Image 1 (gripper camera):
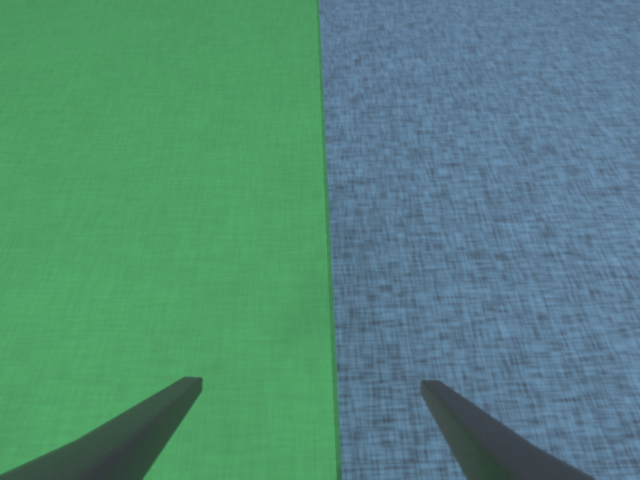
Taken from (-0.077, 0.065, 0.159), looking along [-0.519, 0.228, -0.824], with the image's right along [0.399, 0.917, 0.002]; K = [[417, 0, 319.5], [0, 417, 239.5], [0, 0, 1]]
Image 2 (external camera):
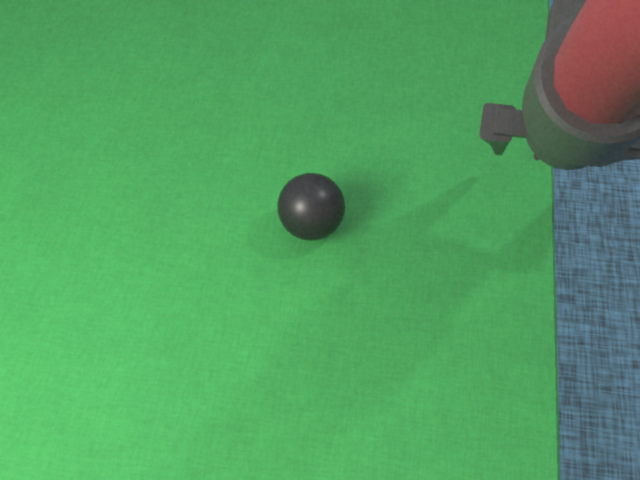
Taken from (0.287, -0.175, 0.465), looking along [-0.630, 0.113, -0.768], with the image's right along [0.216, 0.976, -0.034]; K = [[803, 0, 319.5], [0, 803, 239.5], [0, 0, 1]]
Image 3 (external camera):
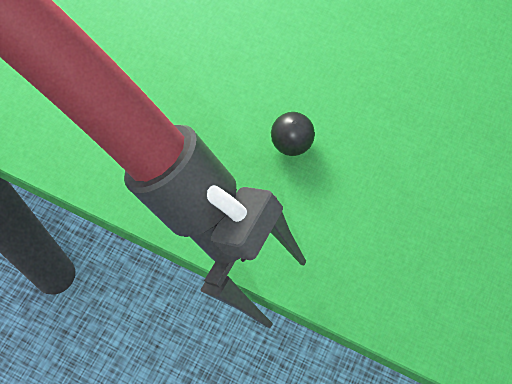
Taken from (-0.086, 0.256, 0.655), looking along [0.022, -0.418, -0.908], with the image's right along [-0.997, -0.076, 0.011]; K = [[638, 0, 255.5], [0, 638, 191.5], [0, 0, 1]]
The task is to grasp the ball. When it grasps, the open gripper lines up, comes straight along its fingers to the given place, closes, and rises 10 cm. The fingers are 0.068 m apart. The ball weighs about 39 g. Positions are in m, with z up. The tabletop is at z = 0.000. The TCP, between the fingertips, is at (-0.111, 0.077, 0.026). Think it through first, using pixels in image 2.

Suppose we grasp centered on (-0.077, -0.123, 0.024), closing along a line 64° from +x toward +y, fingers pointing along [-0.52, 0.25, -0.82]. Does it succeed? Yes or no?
Open fingertips: (255, 233) and (347, 248)
Their height above the table: 0.024 m
Way in: clear.
Between the pads: nothing. They close 0.008 m to the side of it.
Answer: No
